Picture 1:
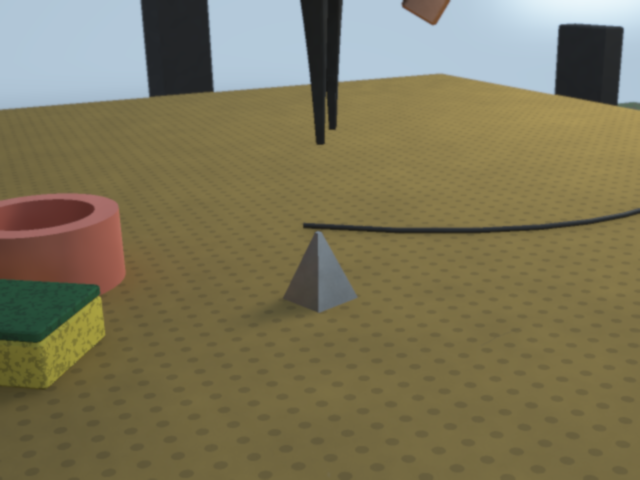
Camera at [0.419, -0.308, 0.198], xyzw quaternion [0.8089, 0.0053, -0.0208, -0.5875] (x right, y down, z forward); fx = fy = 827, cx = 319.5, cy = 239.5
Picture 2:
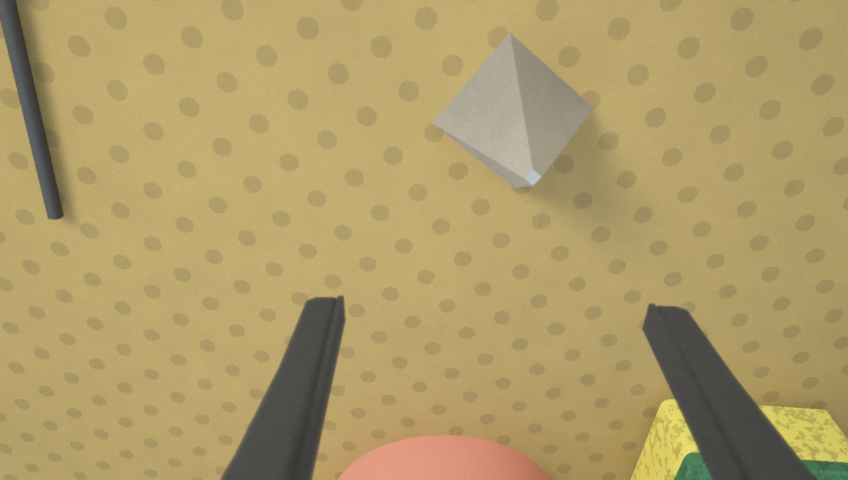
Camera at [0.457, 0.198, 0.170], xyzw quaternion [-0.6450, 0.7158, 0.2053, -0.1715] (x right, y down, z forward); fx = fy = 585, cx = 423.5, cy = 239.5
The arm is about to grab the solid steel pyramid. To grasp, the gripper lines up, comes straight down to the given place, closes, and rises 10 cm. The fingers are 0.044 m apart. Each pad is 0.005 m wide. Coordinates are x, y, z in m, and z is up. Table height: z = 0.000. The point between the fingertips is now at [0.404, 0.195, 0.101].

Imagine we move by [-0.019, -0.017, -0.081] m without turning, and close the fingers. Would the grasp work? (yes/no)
no
